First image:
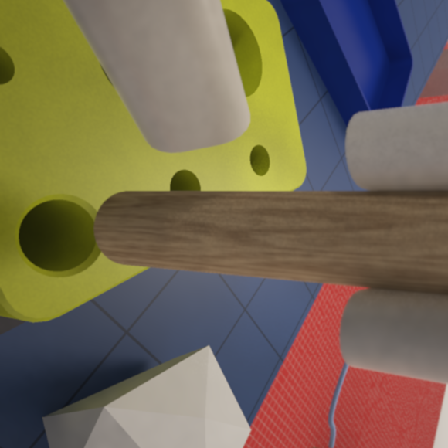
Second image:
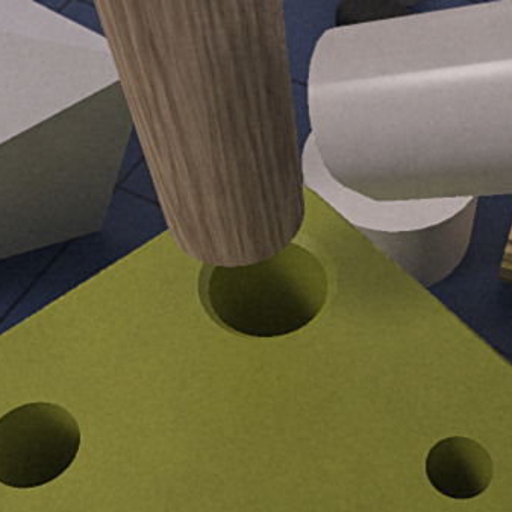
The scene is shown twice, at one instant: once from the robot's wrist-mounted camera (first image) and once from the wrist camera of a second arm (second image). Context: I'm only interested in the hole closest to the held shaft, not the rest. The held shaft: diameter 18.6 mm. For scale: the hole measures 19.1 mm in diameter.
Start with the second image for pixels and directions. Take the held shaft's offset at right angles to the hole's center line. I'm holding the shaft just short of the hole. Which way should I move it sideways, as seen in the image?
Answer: Right.

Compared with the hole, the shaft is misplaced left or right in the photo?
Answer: Left

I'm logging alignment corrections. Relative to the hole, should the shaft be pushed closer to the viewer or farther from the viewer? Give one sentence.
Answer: It should be pushed farther from the viewer.

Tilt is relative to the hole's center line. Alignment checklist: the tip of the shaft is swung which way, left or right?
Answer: right
